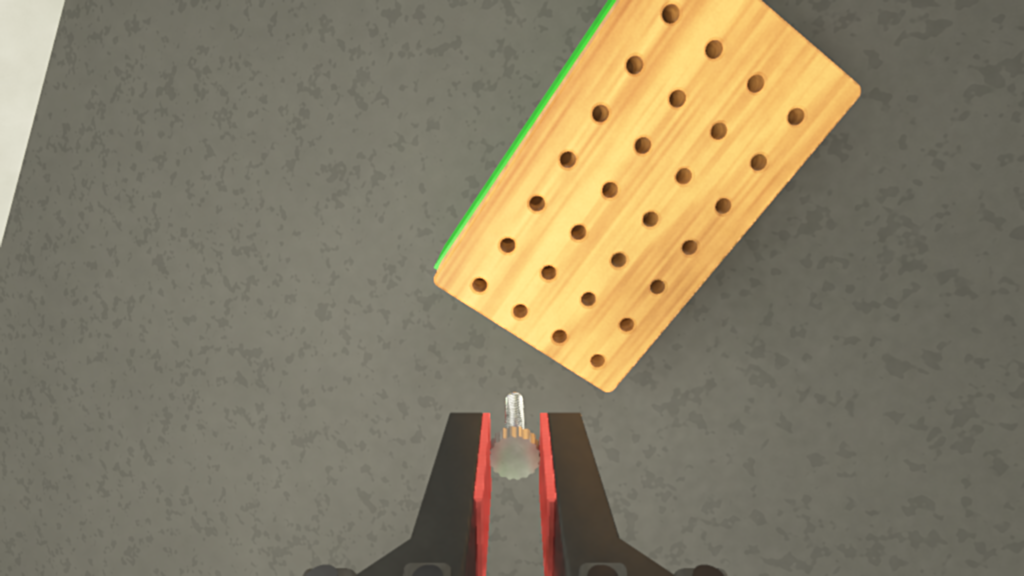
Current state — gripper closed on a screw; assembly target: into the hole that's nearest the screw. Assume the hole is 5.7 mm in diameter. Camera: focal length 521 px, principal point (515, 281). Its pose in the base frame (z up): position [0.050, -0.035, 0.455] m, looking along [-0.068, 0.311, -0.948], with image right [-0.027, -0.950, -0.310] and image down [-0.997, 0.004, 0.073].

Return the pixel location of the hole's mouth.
(520, 311)
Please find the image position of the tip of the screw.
(514, 399)
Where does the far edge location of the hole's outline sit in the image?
(520, 319)
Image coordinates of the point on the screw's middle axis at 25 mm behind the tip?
(514, 456)
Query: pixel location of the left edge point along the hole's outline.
(512, 312)
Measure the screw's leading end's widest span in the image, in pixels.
17 px
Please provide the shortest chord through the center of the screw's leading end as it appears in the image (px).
15 px
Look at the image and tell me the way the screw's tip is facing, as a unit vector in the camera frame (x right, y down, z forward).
[0.00, -0.31, 0.95]
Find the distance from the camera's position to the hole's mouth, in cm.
19.5 cm
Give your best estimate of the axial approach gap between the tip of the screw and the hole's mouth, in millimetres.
54.2 mm
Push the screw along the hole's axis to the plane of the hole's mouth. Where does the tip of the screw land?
(513, 324)
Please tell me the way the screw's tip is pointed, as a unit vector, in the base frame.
[0.24, 0.29, -0.92]
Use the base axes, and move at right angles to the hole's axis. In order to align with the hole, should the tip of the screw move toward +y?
No
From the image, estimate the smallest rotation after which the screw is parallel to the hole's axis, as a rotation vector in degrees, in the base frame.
[1, 0, 0]
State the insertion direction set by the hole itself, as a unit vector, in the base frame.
[0.24, 0.30, -0.92]
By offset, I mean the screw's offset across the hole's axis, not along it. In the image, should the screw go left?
No
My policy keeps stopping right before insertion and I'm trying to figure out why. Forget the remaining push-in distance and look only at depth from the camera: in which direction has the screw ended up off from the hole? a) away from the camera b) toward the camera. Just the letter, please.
a
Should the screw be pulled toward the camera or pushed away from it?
pulled
